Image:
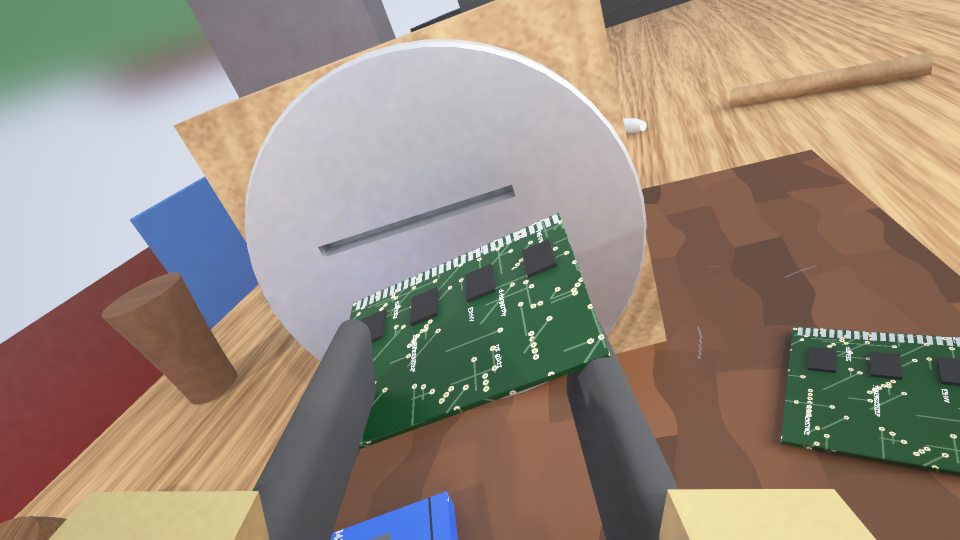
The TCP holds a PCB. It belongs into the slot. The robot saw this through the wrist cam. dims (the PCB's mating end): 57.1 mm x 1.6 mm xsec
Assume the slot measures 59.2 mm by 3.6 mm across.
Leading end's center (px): (452, 261)
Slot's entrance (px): (414, 222)
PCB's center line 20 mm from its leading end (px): (453, 315)
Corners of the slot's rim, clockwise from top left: (317, 247), (511, 184), (515, 196), (323, 257)
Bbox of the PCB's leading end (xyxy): [356, 213, 557, 305]
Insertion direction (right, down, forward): [0.00, -0.48, 0.88]
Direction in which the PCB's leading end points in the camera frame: [-0.06, -0.59, 0.80]
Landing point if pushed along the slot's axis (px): (455, 226)
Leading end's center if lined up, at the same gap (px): (404, 257)

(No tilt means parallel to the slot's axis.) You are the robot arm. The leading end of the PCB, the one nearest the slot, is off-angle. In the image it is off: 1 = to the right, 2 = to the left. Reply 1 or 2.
2

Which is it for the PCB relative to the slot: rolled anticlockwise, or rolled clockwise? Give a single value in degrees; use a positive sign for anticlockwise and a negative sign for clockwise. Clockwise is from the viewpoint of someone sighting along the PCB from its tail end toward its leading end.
7.6

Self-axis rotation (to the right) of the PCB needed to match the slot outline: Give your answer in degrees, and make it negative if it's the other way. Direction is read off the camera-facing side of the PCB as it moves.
7.6

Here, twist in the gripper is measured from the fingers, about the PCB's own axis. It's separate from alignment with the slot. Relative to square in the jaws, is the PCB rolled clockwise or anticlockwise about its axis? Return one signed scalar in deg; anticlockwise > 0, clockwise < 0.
26.0

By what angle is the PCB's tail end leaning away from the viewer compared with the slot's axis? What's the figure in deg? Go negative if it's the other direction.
6.8

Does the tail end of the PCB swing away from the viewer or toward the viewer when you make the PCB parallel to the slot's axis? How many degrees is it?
6.8 deg toward

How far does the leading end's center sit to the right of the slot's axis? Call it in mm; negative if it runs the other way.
12
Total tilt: 8.2 deg
